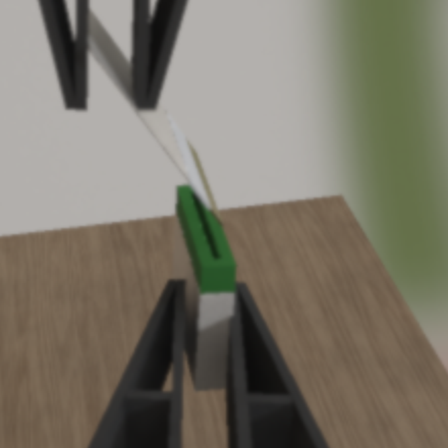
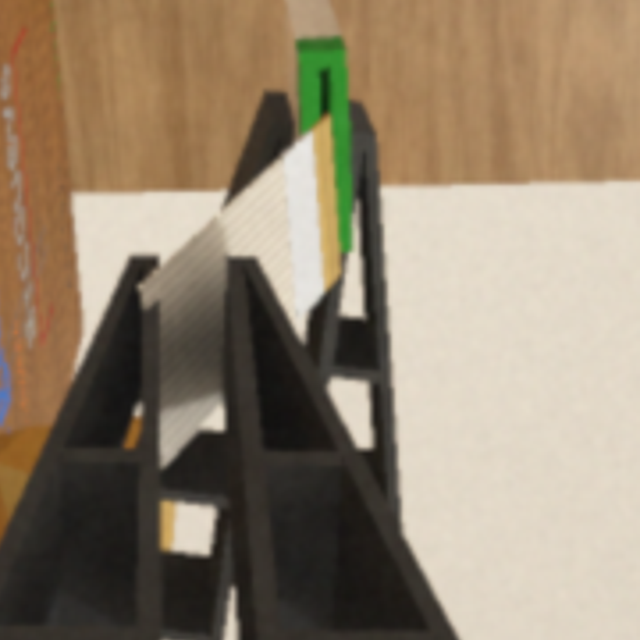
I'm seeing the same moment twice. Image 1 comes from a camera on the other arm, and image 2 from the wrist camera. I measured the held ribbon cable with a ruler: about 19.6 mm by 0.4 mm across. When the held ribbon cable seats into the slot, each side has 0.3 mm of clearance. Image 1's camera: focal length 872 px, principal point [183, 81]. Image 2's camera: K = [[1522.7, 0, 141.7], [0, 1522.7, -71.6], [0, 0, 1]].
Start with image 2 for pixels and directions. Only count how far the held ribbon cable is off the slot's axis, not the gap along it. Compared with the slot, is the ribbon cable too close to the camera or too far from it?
Too far

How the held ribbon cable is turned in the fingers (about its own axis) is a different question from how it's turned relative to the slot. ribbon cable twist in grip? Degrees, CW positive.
-8°

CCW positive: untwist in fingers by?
-8°

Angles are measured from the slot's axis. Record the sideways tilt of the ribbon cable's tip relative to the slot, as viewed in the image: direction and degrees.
Right, 34°

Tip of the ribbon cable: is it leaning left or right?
Right.
